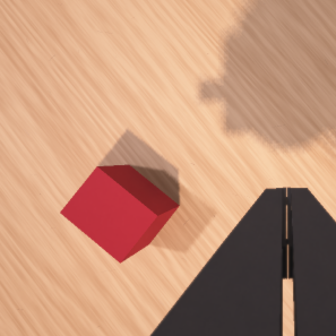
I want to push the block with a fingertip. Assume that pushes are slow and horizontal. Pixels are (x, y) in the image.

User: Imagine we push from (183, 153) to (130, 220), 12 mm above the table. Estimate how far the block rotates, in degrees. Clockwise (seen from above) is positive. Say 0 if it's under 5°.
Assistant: 61
